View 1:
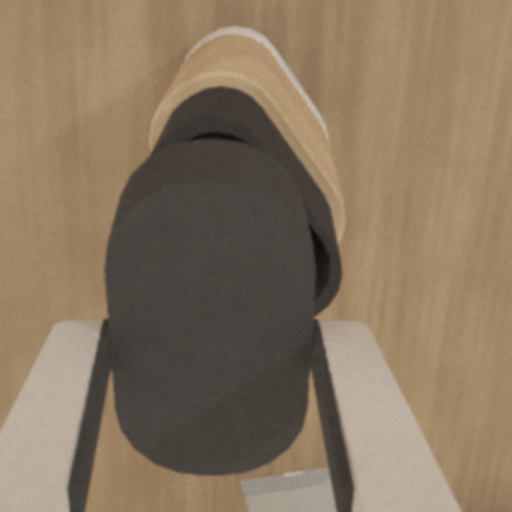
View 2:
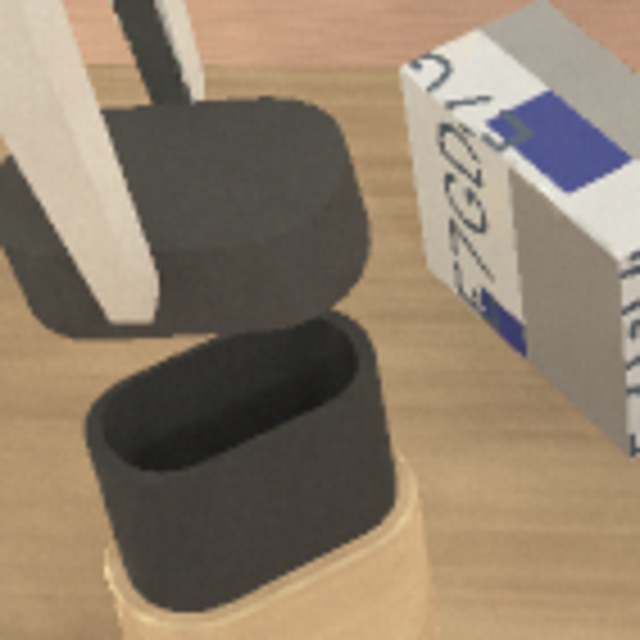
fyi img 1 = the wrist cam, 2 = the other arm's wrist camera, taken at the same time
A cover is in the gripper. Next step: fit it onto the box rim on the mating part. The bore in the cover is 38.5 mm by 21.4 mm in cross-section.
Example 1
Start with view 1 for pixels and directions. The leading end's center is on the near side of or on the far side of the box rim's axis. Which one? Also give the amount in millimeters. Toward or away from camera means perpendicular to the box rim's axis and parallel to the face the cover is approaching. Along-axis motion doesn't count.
2 mm to the far side

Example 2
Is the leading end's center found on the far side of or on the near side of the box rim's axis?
Far side

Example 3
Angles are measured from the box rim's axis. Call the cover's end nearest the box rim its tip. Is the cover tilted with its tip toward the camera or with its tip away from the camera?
It's tilted 4° with its tip toward the camera.

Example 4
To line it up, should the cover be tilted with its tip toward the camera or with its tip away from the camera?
Tilt it 4° with its tip away from the camera.

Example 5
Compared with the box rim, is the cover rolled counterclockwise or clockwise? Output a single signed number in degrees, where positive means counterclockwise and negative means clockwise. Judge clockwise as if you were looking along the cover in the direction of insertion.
-36

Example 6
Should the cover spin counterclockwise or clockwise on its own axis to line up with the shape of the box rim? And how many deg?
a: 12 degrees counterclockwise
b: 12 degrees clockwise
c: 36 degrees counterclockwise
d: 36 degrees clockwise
c

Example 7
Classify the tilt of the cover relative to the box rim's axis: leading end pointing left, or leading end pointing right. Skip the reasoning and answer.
Left

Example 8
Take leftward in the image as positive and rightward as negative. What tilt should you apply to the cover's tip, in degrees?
-4°

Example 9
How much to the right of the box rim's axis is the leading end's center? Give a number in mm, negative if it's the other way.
-4

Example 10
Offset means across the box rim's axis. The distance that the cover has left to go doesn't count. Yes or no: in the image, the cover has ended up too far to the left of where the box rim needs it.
Yes
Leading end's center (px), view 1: [211, 285]
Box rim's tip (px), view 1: [244, 229]
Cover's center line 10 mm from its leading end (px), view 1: [210, 325]
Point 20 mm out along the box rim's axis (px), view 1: [239, 284]
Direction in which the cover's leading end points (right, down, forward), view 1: [0.01, -0.46, 0.89]
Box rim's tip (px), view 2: [231, 391]
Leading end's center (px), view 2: [198, 262]
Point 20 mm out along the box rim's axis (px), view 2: [202, 267]
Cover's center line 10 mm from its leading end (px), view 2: [175, 199]
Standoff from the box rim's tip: 17 mm
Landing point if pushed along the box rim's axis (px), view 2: [223, 368]
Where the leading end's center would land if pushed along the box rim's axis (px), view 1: [218, 238]

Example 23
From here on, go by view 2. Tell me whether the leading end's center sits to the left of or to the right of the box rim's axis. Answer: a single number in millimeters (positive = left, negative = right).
0
